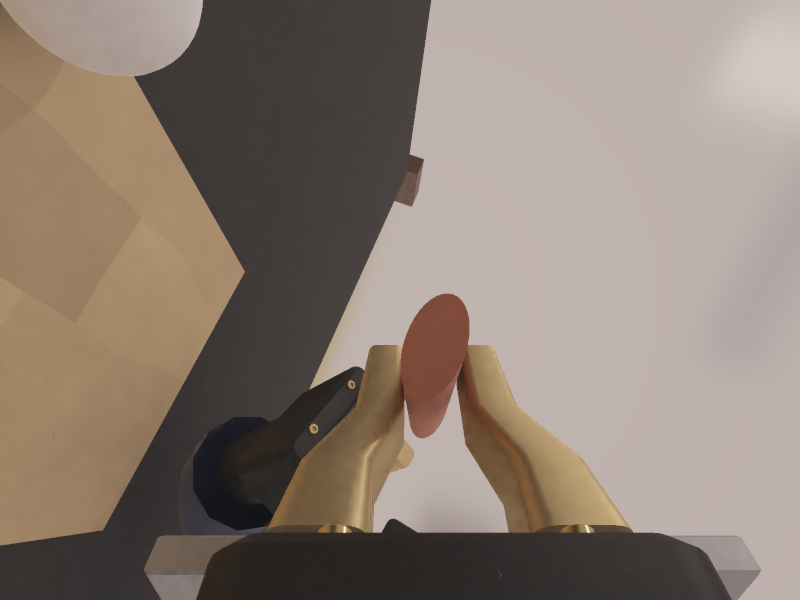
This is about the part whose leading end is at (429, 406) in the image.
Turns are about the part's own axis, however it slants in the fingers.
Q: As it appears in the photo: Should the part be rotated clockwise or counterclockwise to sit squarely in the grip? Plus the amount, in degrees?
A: counterclockwise, 20°
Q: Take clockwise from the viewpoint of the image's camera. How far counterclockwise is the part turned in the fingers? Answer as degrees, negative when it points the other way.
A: -20
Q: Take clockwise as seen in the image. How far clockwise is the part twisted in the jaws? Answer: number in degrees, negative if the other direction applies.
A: 20
